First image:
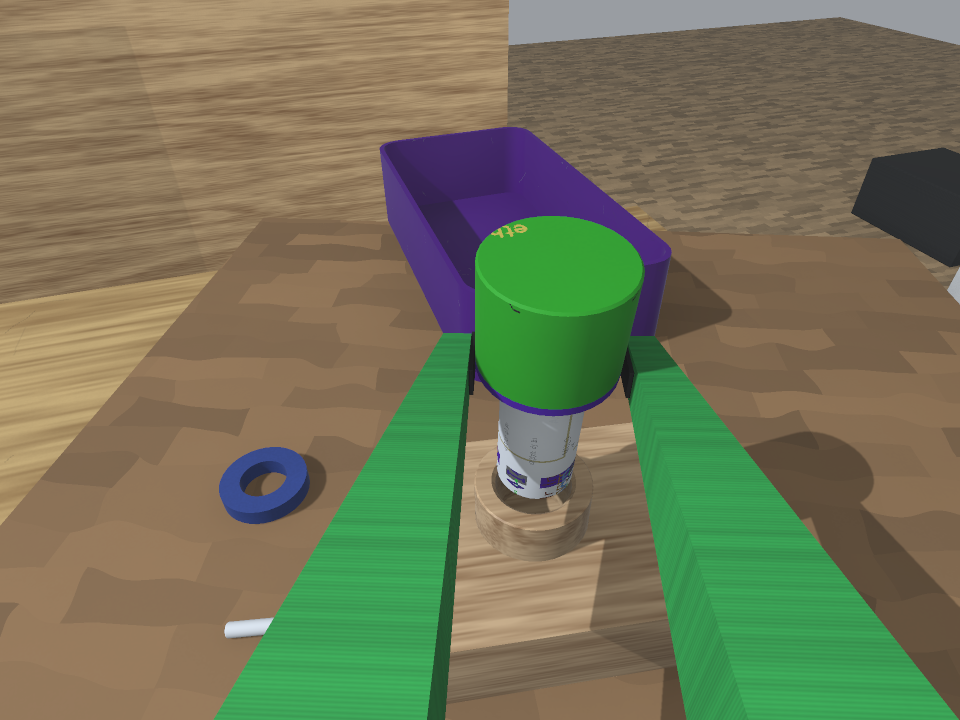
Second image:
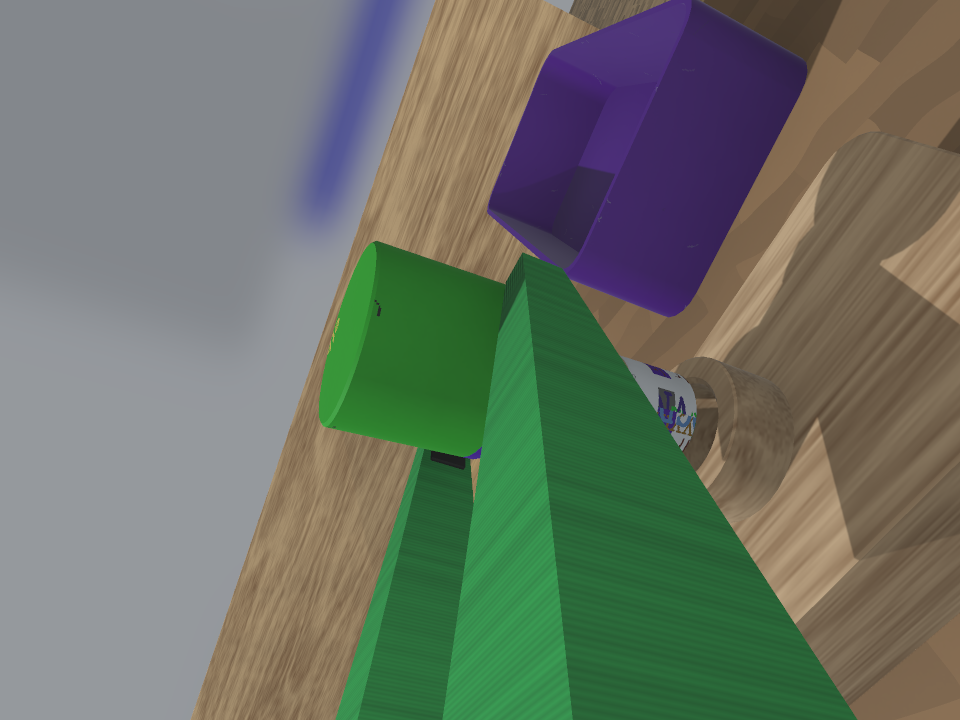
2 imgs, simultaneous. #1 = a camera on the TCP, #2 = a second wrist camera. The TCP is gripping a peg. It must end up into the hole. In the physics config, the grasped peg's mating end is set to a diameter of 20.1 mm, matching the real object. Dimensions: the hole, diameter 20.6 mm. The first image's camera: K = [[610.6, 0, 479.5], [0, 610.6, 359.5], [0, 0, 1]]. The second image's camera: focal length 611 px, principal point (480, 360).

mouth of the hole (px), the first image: (533, 479)
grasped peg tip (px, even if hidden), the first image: (534, 468)
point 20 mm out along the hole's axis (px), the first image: (536, 426)
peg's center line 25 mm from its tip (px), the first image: (541, 407)
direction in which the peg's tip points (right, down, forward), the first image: [-0.01, 0.71, 0.70]
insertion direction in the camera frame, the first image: [0.01, 0.78, 0.62]
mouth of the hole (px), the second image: (679, 429)
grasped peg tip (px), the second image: (665, 421)
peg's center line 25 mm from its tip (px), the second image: (562, 392)
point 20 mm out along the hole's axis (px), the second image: (595, 401)
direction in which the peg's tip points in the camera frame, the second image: [0.90, 0.26, 0.36]
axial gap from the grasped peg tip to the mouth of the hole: 3 mm
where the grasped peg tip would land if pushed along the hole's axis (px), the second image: (678, 425)
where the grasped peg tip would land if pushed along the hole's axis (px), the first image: (533, 476)
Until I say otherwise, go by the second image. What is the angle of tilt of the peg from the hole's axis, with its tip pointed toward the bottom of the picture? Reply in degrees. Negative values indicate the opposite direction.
-2
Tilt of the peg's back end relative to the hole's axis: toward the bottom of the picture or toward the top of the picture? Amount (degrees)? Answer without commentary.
2 degrees down
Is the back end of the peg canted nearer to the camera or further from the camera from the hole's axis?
nearer
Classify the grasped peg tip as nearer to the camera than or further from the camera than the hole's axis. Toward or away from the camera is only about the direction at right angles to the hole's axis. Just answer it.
further
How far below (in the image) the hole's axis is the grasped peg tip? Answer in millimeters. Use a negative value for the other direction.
-1
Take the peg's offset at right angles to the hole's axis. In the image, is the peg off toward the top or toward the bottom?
Top
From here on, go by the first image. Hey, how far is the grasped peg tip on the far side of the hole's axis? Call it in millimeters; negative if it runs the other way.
1
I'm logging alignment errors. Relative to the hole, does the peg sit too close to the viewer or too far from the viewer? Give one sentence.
It sits too far from the viewer.
